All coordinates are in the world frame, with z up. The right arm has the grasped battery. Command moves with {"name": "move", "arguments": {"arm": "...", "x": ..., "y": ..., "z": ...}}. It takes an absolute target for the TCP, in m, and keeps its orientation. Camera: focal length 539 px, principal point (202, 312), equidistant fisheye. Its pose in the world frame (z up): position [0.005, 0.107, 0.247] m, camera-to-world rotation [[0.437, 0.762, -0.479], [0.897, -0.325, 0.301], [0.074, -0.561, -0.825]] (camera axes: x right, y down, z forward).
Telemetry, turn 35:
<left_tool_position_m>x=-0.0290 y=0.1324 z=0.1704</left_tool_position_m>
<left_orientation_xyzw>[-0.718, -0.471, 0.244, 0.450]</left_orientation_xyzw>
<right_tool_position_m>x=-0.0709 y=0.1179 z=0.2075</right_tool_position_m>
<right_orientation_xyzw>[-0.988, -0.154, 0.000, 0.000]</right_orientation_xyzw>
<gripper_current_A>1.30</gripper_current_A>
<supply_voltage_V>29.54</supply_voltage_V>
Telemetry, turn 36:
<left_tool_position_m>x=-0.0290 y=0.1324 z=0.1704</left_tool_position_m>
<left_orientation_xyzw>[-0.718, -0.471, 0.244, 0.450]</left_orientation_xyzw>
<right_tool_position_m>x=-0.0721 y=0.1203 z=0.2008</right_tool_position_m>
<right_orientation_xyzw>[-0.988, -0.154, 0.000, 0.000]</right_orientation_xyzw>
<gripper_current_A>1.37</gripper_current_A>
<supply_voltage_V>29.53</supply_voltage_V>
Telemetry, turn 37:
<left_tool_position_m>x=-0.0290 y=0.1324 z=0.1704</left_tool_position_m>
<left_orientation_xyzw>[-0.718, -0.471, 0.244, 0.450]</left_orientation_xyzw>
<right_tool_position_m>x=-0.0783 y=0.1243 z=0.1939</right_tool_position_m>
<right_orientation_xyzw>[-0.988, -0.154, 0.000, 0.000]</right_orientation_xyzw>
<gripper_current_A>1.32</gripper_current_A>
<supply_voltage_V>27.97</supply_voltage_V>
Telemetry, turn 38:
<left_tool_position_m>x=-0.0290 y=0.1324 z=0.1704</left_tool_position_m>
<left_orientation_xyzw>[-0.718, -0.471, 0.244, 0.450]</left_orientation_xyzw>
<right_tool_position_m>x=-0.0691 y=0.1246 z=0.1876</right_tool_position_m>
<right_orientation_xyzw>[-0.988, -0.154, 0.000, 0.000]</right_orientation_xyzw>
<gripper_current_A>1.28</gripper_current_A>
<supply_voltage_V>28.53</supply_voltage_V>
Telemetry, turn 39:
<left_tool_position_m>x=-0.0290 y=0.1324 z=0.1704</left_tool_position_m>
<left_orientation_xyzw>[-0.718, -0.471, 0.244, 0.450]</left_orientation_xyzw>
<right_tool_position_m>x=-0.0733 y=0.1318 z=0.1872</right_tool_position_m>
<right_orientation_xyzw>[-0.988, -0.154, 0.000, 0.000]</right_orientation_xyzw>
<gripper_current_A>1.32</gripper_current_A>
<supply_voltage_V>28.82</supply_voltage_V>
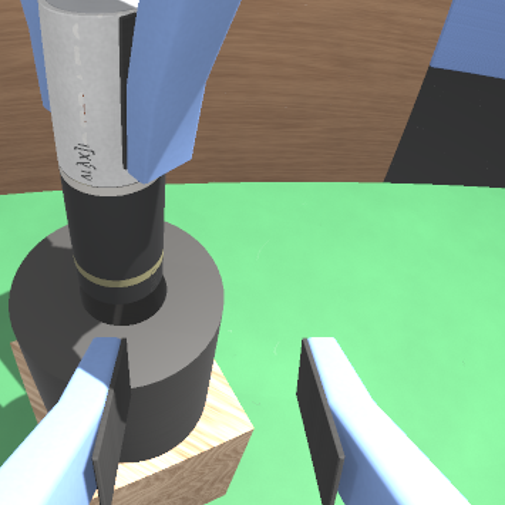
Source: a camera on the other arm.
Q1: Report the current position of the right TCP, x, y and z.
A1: x=-0.0733 y=0.1318 z=0.1872
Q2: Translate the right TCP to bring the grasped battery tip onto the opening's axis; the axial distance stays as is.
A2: {"name": "move", "arguments": {"arm": "right", "x": -0.0729, "y": 0.1321, "z": 0.1872}}
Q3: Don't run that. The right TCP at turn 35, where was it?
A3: x=-0.0709 y=0.1179 z=0.2075
